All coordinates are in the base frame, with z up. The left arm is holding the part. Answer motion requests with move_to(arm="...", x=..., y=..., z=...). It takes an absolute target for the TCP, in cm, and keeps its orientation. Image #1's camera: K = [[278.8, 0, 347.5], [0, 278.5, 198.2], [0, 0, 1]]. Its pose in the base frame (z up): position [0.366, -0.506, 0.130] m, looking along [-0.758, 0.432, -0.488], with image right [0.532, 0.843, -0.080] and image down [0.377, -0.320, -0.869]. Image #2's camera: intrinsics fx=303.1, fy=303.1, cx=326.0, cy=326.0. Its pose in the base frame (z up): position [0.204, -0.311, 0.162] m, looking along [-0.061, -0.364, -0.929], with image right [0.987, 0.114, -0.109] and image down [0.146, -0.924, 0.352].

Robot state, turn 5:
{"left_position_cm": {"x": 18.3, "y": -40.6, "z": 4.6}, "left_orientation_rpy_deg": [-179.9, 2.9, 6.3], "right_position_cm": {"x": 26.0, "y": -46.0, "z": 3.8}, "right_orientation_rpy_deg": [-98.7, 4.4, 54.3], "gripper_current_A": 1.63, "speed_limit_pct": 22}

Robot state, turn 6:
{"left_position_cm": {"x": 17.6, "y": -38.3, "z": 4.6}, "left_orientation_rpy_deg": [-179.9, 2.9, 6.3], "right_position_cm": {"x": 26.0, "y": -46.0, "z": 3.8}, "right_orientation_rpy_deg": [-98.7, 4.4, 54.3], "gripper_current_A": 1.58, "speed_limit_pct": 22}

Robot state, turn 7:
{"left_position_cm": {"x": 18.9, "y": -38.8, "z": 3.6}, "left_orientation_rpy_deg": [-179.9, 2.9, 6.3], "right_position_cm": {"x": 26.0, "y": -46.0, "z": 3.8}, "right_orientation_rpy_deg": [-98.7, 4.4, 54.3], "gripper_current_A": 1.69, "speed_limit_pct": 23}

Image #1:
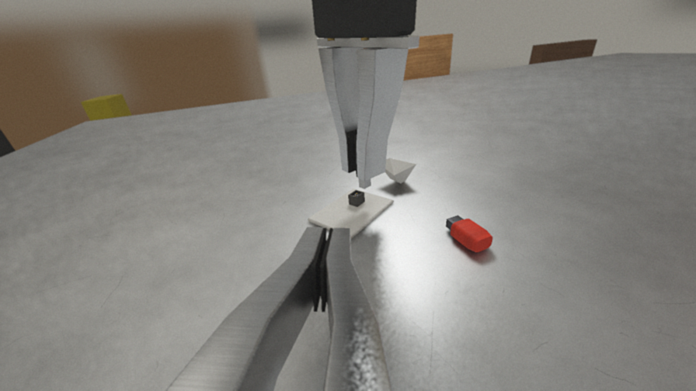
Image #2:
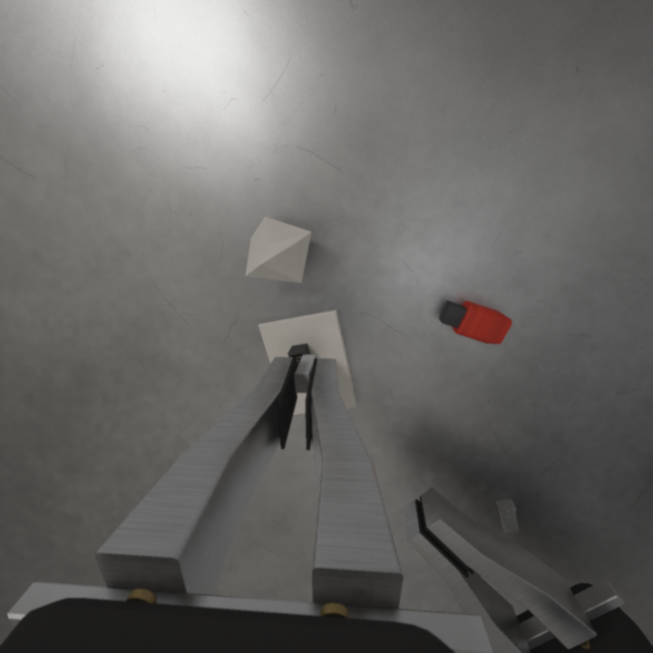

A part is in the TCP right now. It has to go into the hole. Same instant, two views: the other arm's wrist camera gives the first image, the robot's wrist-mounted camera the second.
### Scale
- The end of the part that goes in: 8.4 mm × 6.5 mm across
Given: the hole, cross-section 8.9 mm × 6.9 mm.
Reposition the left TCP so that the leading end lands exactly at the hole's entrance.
move_to(arm="left", x=18.2, y=-39.3, z=2.8)
